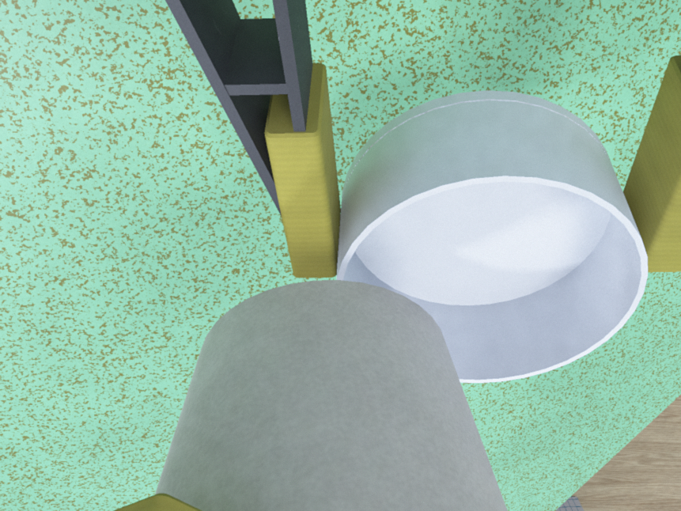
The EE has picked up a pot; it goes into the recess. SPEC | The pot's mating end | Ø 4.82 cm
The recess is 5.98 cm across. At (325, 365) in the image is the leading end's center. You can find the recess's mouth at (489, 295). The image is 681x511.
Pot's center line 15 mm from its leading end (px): (327, 432)
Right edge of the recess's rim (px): (637, 290)
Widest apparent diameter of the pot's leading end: 246 px
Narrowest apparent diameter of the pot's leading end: 152 px
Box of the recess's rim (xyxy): [342, 182, 640, 379]
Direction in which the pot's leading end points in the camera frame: [-0.09, -0.66, 0.75]
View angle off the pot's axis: 53°
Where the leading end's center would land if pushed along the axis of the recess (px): (328, 318)
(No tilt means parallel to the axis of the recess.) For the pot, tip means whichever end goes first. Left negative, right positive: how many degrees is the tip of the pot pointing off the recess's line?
-5°
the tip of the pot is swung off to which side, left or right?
left
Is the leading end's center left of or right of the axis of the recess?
Left
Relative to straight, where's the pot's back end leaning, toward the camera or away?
It's leaning toward the camera.
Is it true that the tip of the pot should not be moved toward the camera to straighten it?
No
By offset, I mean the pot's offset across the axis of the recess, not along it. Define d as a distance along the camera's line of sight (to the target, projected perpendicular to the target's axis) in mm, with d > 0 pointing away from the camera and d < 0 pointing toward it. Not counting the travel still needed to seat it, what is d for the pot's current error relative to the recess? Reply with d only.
5.6
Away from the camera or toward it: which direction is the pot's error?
Away from the camera.
